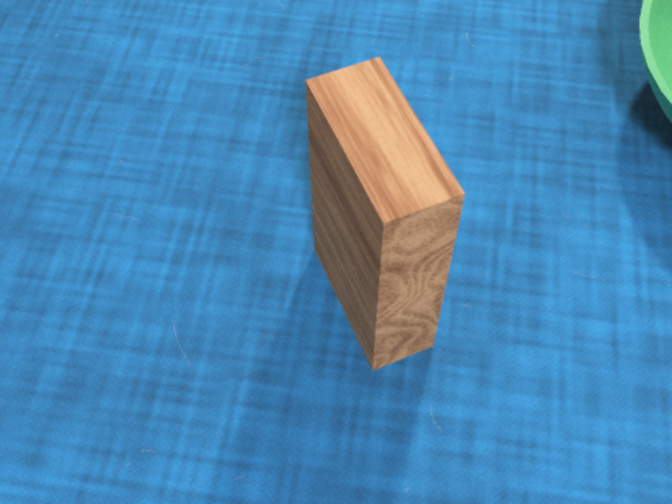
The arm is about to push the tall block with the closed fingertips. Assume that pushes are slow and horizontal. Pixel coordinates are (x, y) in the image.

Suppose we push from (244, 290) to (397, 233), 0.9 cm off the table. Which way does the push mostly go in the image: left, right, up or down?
right

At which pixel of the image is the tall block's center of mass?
(375, 226)

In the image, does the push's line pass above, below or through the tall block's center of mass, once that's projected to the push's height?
Above it

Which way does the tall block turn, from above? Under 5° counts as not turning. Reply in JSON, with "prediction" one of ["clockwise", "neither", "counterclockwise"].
{"prediction": "clockwise"}
